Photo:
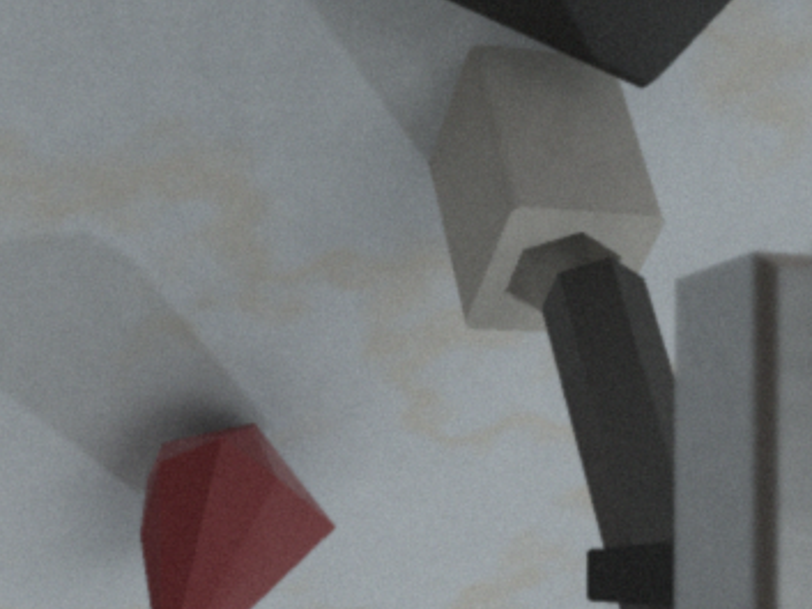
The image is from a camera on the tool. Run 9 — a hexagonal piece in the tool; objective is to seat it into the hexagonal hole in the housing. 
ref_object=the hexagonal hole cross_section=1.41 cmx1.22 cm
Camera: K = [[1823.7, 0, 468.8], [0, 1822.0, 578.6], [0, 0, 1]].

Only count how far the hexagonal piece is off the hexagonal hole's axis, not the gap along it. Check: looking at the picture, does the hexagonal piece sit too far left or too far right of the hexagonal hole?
Too far right
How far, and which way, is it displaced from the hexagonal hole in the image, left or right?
2.7 mm right
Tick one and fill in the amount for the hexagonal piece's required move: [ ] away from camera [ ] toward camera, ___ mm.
Away from camera, 4.7 mm
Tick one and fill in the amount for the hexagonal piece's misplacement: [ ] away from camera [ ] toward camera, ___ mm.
Toward camera, 4.7 mm
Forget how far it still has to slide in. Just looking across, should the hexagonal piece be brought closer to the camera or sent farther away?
farther away
